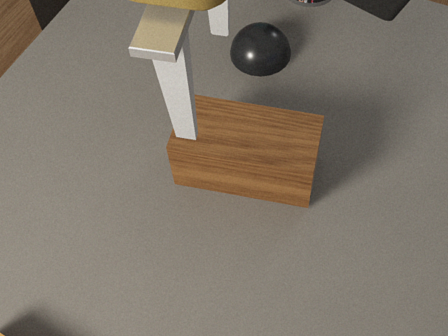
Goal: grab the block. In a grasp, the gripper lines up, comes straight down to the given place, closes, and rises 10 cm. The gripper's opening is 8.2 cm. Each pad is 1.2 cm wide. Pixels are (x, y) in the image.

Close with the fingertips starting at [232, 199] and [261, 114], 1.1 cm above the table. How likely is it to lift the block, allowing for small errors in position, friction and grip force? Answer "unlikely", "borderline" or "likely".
likely
